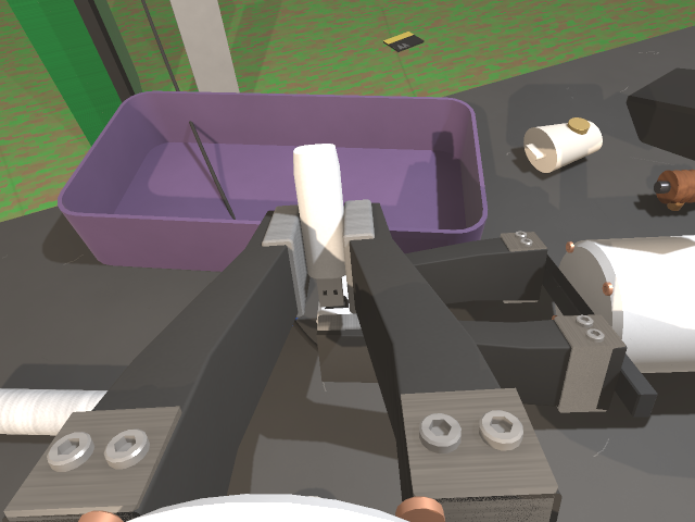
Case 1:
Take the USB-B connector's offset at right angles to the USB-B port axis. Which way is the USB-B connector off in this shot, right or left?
It's off to the left.
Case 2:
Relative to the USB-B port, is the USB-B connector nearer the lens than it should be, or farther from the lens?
Nearer
